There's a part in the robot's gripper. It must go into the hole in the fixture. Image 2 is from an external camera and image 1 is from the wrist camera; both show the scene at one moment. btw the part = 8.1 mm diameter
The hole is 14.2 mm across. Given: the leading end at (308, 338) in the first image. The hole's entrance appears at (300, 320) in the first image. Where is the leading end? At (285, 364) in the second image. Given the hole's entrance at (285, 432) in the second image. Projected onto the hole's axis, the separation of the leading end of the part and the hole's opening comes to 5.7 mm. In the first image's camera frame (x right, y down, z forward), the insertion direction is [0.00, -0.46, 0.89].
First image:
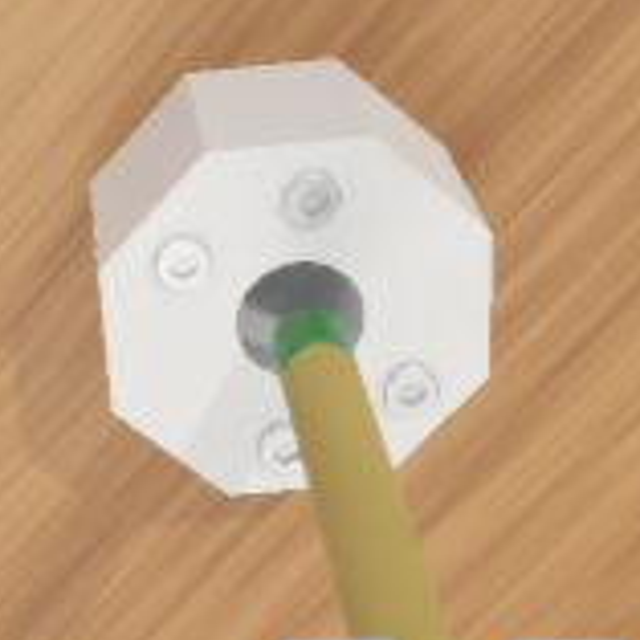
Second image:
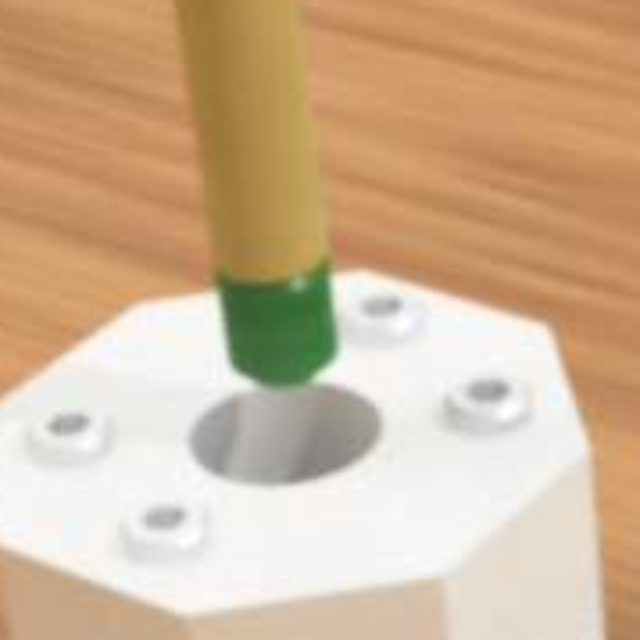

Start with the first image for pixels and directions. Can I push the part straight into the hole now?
Yes. It's lined up and straight, so slide it straight in.
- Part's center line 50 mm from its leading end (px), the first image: (389, 605)
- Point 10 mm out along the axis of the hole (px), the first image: (313, 362)
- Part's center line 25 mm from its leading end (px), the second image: (241, 46)
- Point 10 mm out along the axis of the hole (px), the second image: (270, 312)
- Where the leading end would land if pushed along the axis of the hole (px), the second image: (294, 431)
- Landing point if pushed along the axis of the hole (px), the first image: (301, 315)
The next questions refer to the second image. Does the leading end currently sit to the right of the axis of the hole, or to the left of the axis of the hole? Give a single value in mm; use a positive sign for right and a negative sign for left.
0.6
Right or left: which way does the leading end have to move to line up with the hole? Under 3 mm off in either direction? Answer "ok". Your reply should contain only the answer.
ok
